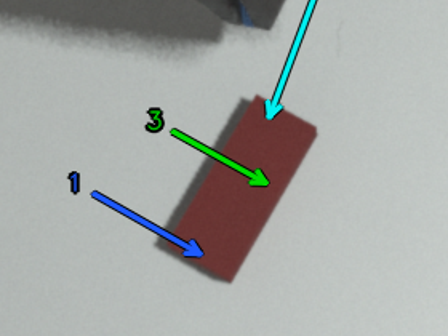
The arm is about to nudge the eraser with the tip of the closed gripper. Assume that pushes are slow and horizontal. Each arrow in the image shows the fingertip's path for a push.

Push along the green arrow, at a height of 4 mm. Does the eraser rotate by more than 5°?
Yes.
